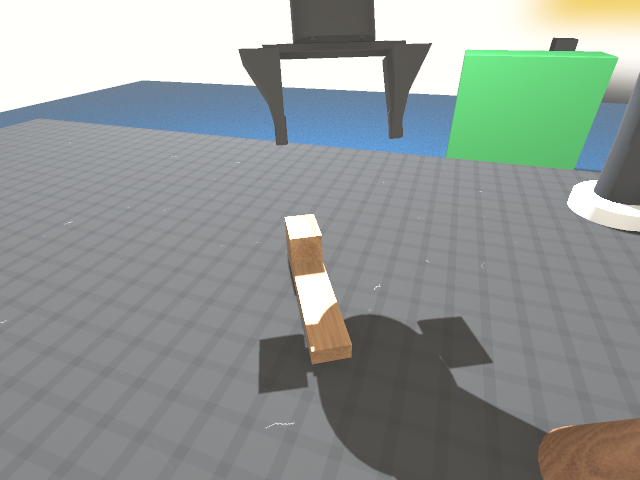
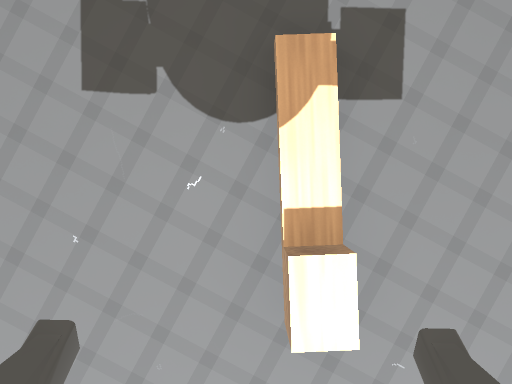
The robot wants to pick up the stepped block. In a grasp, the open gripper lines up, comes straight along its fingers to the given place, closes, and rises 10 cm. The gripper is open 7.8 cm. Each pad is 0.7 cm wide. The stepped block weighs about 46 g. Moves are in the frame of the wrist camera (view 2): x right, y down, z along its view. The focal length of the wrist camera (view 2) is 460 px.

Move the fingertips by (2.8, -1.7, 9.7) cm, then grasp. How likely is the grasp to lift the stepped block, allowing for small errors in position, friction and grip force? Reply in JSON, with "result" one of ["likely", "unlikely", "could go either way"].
{"result": "likely"}
